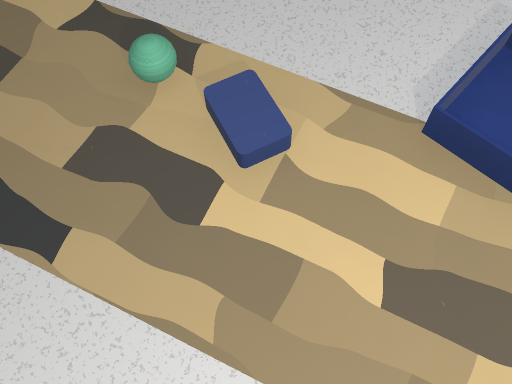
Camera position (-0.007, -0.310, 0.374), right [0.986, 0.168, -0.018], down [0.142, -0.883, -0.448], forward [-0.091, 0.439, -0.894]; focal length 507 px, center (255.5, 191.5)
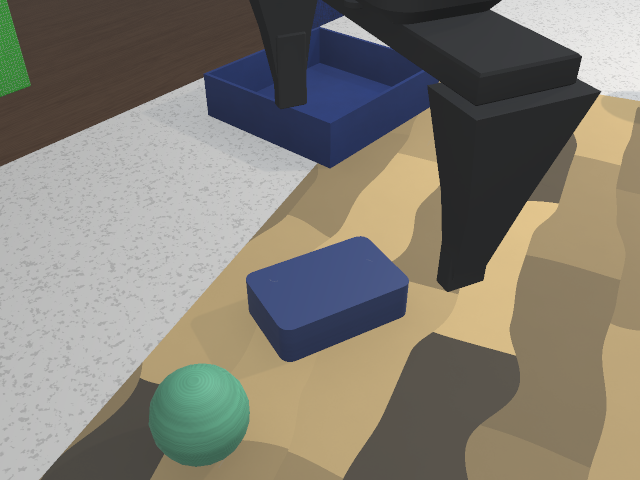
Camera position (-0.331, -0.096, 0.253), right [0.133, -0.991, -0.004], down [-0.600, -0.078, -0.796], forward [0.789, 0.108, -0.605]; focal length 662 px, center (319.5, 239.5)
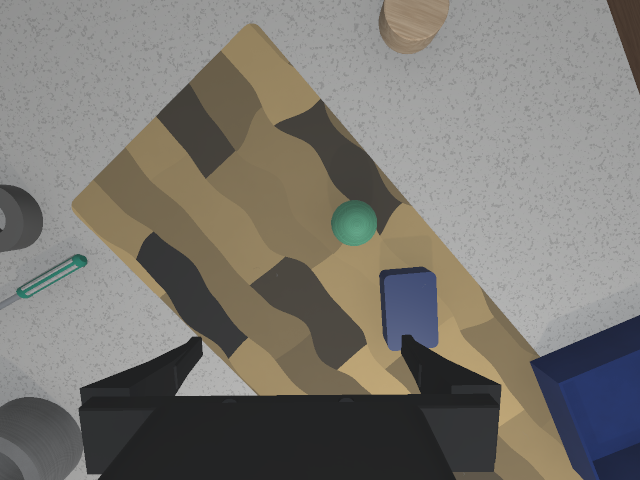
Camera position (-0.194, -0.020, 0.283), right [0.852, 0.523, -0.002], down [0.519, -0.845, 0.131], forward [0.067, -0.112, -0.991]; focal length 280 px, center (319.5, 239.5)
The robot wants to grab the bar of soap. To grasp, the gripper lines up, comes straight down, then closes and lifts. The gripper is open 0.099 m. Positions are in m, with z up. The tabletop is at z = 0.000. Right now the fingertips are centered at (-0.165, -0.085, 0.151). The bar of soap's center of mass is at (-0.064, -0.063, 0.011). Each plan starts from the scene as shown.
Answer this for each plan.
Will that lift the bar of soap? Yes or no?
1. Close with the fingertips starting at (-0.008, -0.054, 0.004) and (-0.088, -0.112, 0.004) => Yes
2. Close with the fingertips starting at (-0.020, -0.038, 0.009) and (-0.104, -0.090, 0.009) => Yes
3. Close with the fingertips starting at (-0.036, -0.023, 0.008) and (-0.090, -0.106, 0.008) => Yes
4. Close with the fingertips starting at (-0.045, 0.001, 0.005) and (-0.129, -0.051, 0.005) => No
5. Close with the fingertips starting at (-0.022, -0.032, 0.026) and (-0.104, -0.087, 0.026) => No
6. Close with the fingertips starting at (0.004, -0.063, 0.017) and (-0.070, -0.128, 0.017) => No
